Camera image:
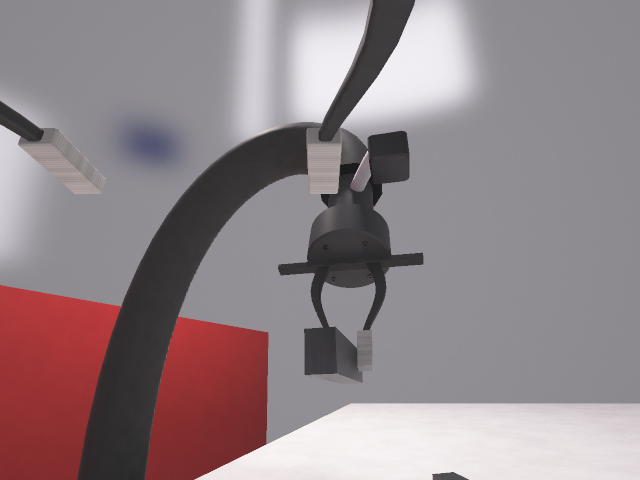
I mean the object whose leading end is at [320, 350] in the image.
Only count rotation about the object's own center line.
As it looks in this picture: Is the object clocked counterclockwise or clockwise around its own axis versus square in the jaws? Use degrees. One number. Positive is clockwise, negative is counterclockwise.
-1
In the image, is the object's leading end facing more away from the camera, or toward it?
toward
